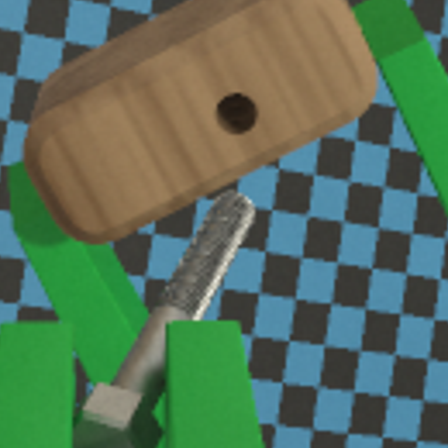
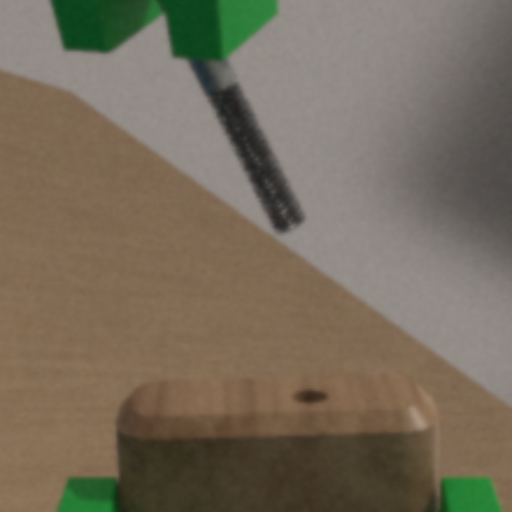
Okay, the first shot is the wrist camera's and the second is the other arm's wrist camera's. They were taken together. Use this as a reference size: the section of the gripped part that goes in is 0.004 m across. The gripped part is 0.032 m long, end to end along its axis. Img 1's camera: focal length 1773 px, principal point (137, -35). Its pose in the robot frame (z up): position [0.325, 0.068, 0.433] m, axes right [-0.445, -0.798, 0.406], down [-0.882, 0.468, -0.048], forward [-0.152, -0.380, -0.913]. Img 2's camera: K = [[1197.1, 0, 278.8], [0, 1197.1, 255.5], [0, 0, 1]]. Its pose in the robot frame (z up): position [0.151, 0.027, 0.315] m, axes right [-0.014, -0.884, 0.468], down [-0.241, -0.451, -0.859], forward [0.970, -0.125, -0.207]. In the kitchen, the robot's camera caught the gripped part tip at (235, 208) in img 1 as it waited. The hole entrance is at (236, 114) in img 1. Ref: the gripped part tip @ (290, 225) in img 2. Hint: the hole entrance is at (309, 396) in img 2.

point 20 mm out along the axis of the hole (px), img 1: (242, 173)
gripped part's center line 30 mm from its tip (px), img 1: (113, 431)
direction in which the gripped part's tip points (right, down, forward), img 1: [0.35, -0.44, 0.83]
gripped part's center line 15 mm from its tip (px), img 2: (229, 102)
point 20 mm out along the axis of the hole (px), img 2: (308, 226)
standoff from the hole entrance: 21 mm
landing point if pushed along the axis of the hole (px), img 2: (292, 404)
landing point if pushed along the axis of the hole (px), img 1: (229, 143)
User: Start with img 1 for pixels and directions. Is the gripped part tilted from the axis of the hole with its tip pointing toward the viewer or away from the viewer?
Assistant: toward
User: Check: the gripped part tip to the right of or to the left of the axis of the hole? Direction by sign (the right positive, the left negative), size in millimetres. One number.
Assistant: -1
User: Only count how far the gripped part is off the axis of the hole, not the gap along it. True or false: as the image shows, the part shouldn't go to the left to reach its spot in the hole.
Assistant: True
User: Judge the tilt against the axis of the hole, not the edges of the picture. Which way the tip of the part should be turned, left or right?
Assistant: It should be turned to the left.
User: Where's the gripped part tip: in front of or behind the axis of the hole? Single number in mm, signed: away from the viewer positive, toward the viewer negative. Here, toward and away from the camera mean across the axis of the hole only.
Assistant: 3
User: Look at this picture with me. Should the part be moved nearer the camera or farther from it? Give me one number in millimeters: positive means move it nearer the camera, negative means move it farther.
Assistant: +3 mm
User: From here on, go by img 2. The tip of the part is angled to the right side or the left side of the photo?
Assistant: It is angled to the right side.
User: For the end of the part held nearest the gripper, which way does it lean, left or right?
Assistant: left
